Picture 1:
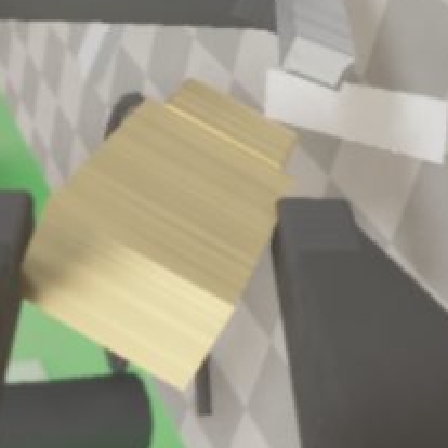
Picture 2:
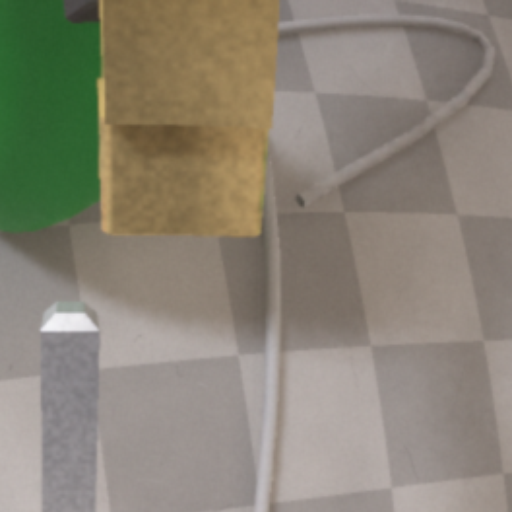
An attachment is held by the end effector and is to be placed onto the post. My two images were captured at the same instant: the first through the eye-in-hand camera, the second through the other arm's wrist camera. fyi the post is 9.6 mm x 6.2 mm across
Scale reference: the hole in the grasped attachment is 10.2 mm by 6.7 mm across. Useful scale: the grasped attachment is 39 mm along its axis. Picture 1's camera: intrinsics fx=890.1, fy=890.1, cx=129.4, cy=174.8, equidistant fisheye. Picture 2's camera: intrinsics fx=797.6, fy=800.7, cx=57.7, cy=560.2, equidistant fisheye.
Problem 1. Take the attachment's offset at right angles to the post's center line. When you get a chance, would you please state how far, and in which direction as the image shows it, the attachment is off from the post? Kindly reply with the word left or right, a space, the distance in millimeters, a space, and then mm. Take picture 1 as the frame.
left 13.7 mm

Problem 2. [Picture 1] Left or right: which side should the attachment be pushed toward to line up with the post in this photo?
right

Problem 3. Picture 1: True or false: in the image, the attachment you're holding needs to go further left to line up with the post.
False

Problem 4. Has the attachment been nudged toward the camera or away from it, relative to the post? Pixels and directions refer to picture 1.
Away from it

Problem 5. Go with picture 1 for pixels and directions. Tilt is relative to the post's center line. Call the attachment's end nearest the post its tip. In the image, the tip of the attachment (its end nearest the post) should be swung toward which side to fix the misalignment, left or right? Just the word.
left

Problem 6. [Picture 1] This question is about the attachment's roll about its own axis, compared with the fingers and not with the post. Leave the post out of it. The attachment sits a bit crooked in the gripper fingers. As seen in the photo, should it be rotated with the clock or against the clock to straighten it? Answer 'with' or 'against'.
against

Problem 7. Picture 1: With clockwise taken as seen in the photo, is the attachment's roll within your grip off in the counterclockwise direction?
No

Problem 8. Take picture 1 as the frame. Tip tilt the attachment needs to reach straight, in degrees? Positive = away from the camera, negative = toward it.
-9°

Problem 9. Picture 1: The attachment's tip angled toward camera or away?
away
